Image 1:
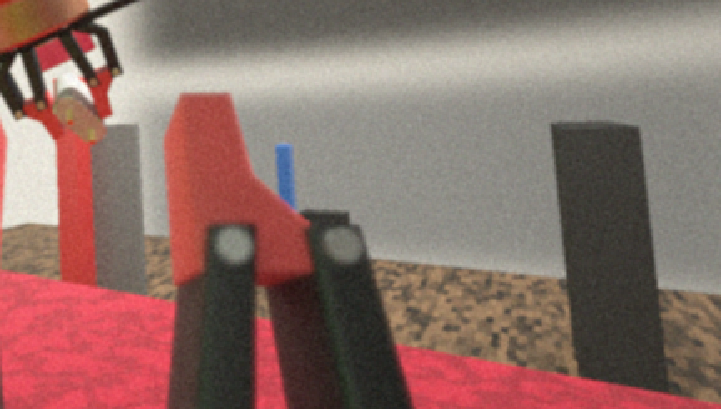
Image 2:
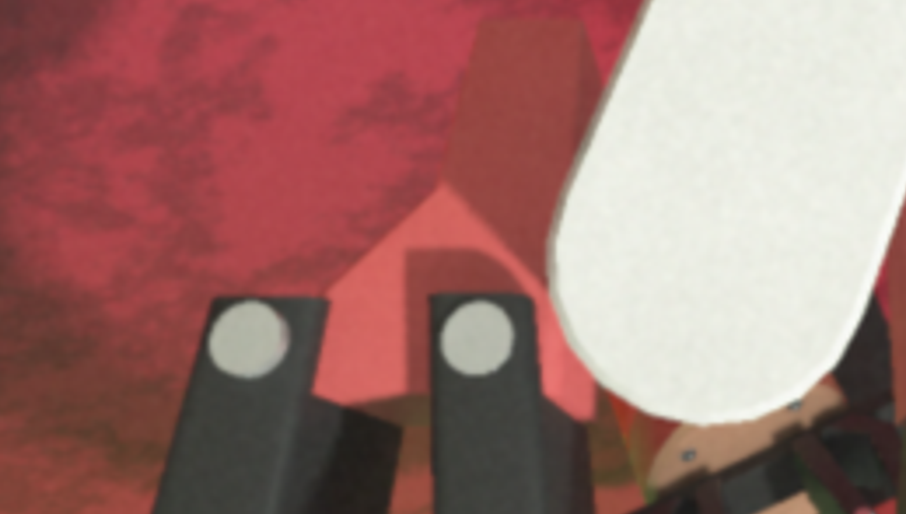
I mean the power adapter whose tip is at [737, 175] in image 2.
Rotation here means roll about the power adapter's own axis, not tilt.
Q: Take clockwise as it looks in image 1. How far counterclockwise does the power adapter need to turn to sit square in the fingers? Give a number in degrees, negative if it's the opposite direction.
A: -22

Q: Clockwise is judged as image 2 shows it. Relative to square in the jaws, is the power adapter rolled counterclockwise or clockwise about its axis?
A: Clockwise
